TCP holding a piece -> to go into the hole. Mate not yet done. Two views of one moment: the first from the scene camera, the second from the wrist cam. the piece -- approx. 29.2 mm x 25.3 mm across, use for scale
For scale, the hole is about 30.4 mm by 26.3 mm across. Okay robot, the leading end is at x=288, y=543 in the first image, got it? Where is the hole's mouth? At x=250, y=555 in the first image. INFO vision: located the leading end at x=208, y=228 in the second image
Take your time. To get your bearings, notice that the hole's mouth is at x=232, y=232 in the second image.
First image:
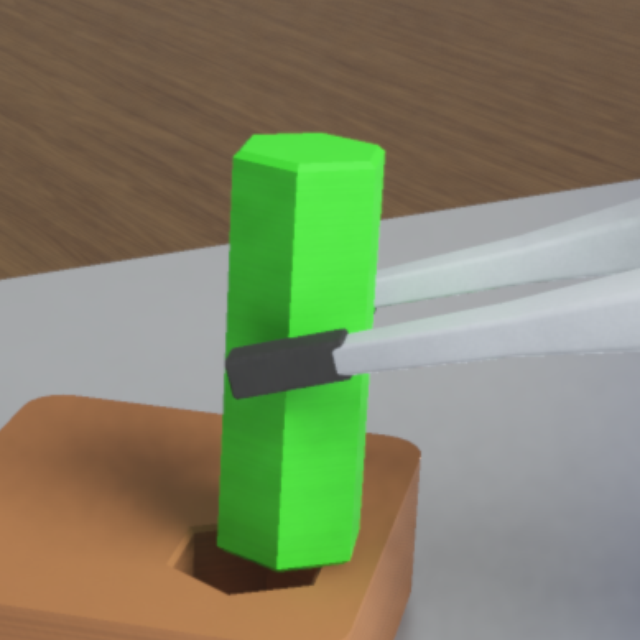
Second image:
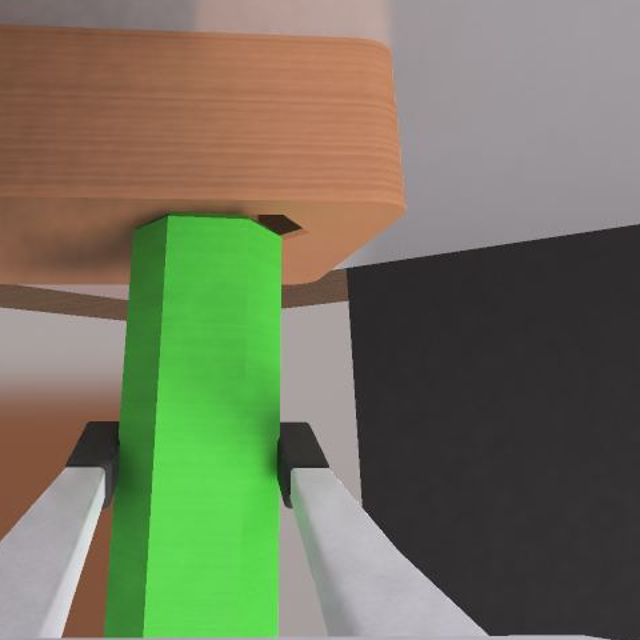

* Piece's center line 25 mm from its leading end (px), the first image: x=295, y=421
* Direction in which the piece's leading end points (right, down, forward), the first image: [-0.05, 0.94, 0.32]
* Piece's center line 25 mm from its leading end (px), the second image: x=202, y=358
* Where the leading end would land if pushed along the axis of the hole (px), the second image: x=207, y=224
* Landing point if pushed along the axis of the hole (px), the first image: x=288, y=546
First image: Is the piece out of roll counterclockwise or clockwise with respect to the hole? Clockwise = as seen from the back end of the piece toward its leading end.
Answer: Counterclockwise
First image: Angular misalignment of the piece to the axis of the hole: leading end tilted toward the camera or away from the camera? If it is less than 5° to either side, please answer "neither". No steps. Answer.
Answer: neither
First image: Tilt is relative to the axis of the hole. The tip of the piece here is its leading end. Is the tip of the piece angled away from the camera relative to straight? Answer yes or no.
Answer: no
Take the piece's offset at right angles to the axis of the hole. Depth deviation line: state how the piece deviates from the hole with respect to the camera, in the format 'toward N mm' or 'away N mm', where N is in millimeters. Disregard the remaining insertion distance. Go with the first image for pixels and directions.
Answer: away 4 mm
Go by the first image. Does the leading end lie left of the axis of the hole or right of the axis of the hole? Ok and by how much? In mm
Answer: 7 mm right
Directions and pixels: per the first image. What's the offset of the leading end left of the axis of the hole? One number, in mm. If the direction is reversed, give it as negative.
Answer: -7
